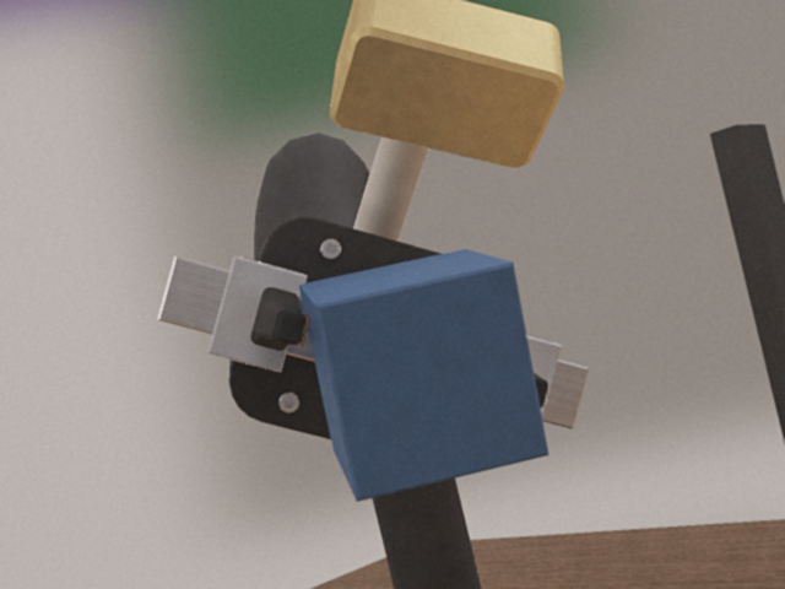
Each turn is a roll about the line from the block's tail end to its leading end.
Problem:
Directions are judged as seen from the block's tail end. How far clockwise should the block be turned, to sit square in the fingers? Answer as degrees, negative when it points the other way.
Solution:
-27.3
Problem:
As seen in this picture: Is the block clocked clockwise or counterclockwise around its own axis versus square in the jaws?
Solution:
Counterclockwise
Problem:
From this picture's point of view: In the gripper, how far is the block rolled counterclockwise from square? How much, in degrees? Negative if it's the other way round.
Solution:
27.3
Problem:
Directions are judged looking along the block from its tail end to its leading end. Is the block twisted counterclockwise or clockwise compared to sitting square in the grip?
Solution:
Clockwise
